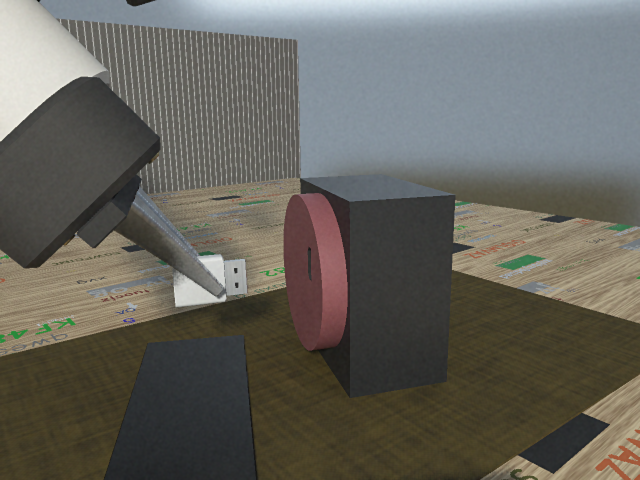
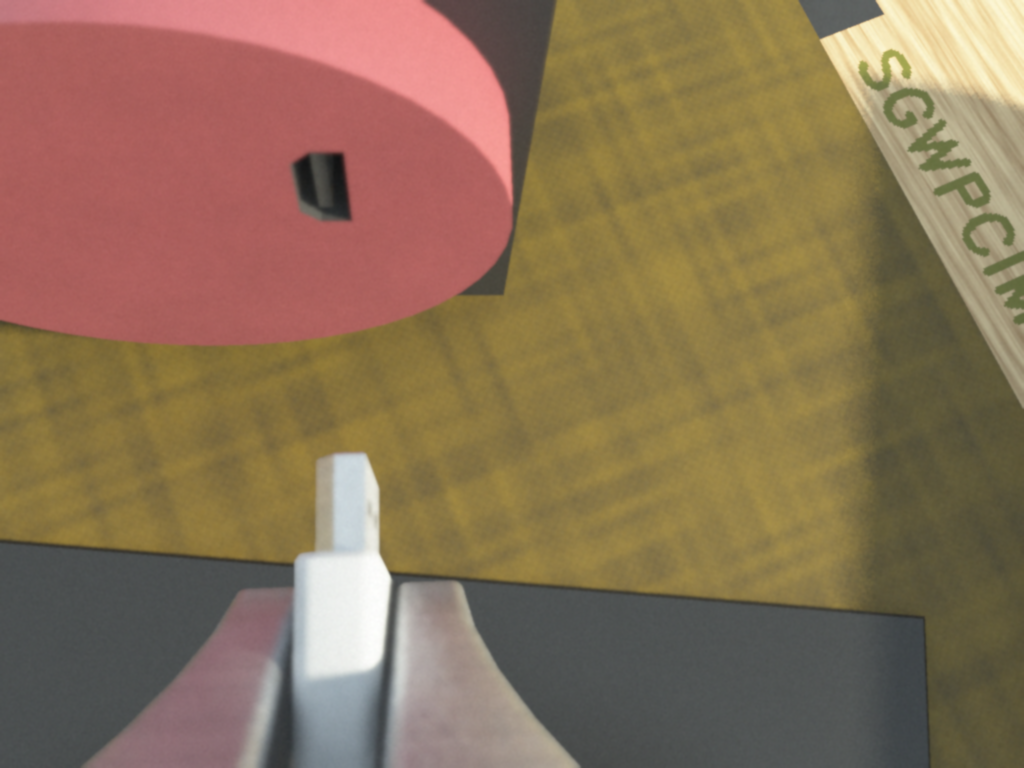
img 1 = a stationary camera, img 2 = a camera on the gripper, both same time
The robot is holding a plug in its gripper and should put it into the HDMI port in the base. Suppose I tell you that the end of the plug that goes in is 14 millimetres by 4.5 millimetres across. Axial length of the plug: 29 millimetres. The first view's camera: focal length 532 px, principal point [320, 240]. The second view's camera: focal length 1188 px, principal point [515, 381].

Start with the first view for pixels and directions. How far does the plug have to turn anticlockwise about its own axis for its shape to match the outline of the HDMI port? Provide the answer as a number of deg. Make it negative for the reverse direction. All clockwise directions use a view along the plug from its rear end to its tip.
-3

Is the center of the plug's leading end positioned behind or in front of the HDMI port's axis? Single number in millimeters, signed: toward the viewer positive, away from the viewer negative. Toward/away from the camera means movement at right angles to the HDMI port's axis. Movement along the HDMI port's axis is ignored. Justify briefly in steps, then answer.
The first view: tip at [245, 275], HDMI port at [309, 263]
The second view: tip at [347, 470], HDMI port at [321, 188]
Let g be the gap along the axis, d the offset away from the first view's camera, and s the offset downward in the first view
s ≈ 2.5 mm
In the first view it looks 26.6 mm out along the axis: 0.97 g + 0.25 d = 26.6
In the second view it looks 2.7 mm across the axis (right is positive): -0.93 d + 0.37 s = 2.7
Solving: g = 27.9 mm, d = -1.9 mm
Answer: 1.9
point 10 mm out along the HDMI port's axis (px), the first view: [286, 265]
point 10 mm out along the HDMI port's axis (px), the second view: [320, 283]
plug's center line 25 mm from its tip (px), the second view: [347, 753]
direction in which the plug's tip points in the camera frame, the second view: [-0.04, -0.95, 0.30]
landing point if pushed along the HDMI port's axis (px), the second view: [349, 197]
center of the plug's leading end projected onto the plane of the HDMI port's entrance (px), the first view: [311, 269]

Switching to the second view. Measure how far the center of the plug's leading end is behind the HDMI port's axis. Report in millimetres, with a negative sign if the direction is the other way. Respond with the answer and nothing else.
1.7

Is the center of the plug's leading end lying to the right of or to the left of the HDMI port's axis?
right

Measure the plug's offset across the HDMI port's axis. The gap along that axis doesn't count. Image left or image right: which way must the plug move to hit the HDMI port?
Image left
